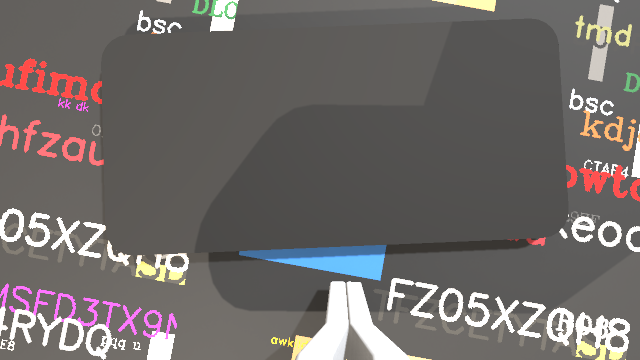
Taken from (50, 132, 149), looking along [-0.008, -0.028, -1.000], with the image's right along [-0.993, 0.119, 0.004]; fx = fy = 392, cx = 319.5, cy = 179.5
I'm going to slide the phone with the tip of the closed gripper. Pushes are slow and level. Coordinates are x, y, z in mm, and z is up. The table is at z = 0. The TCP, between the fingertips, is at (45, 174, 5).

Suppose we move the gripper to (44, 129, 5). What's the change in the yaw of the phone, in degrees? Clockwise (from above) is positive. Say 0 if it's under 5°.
0

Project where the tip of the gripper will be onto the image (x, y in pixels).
(334, 180)

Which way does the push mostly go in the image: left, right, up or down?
up
